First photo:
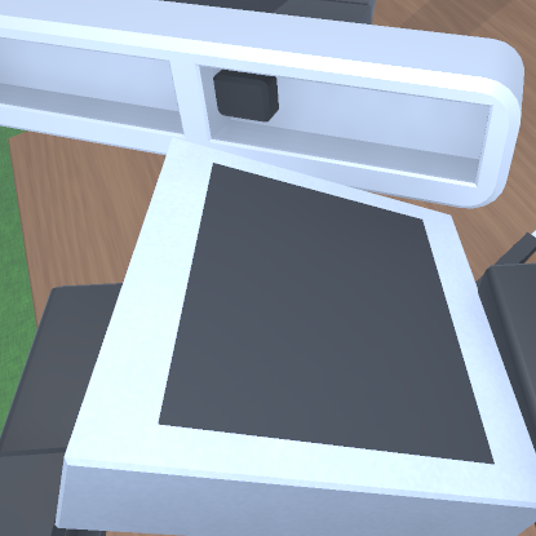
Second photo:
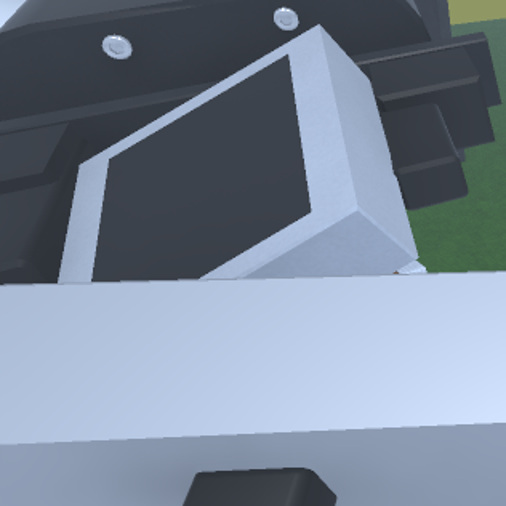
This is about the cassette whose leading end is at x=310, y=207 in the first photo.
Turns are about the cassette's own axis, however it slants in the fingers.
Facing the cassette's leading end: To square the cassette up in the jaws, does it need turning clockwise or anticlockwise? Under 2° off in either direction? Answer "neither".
clockwise
